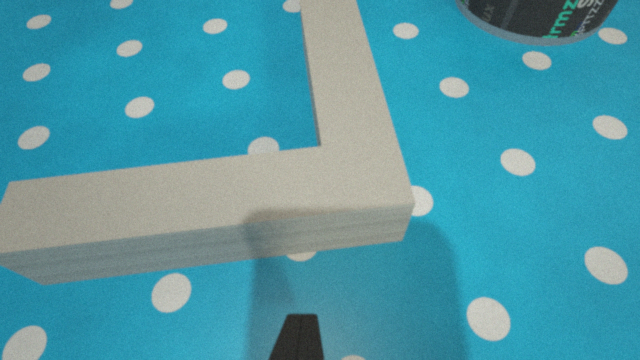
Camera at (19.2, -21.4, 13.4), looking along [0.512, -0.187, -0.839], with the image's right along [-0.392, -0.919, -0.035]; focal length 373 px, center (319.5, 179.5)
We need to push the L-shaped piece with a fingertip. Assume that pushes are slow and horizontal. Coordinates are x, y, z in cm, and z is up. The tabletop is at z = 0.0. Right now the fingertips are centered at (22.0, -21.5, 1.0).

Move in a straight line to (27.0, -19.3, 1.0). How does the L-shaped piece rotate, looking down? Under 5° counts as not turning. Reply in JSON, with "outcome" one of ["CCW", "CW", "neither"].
{"outcome": "CW"}
